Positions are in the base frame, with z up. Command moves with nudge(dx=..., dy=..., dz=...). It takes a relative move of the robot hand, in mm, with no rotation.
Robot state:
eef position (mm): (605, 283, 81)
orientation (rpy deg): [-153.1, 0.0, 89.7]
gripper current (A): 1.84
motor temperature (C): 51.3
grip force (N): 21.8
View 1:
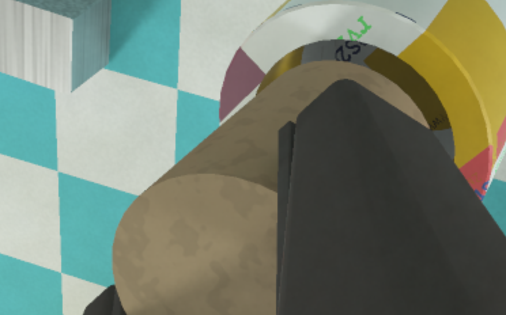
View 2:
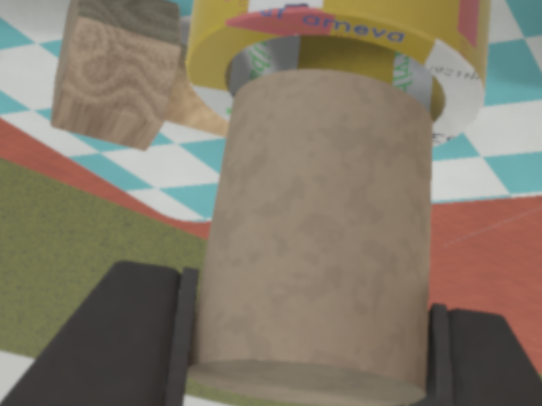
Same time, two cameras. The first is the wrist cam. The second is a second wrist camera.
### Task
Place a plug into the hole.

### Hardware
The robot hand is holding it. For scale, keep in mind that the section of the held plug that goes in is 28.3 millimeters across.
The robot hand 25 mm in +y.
nudge(dx=0, dy=25, dz=0)
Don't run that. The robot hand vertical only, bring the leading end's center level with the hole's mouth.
nudge(dx=0, dy=0, dz=-4)
